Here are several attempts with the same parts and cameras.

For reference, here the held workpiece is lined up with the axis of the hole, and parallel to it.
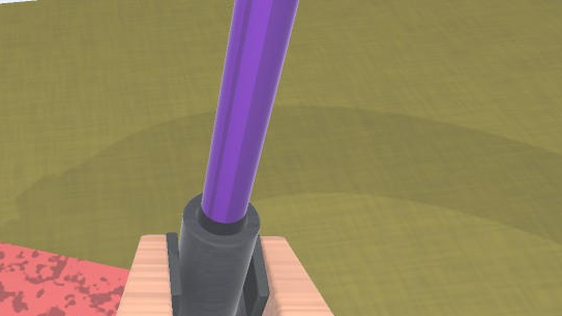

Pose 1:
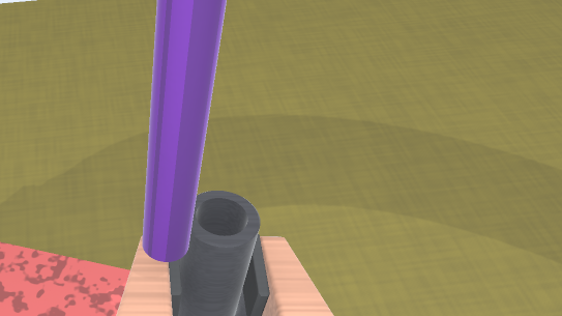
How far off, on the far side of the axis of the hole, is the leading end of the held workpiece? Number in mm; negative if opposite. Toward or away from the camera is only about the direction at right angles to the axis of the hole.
-9.7

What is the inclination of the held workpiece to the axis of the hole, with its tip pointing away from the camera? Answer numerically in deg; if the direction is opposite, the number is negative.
0

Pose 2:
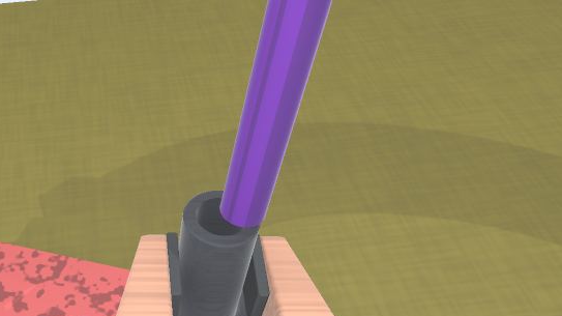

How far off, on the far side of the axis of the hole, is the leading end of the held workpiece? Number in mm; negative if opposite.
-0.3

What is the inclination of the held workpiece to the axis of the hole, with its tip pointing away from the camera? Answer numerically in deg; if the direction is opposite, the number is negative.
-4

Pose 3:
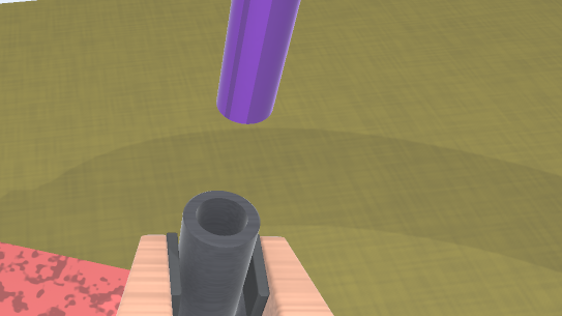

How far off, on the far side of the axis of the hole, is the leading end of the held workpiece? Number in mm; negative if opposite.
-3.9

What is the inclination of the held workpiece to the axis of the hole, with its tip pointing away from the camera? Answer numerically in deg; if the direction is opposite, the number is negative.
+6

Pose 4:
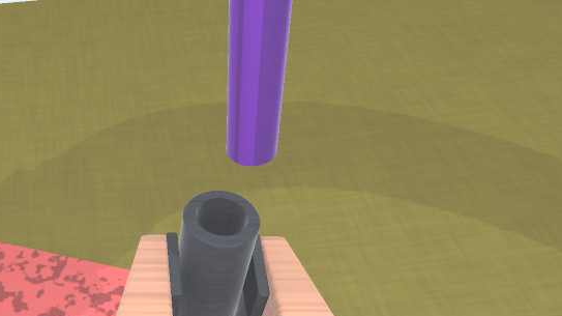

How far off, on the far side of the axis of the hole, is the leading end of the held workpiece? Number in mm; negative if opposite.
+1.4

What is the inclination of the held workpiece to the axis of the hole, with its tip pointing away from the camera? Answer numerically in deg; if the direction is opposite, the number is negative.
+3

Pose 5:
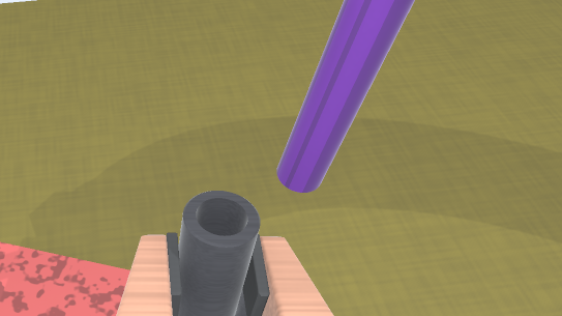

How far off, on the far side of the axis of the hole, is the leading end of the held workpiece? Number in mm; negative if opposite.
+8.7

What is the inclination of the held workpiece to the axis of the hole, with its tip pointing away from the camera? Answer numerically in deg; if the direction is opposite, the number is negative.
+8

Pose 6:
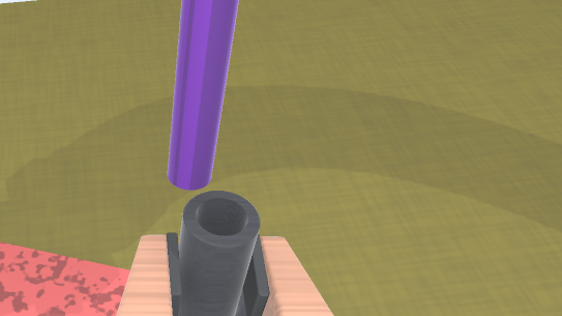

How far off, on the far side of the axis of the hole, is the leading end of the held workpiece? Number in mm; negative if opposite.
+5.7

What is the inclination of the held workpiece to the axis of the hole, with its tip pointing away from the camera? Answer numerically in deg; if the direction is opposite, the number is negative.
-2

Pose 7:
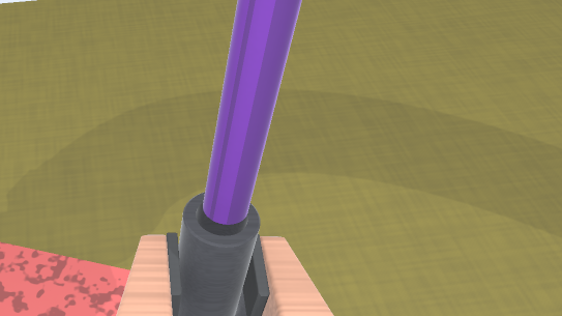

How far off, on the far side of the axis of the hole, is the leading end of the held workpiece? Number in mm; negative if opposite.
+0.2

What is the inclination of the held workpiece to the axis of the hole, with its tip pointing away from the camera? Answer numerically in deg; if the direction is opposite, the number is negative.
0
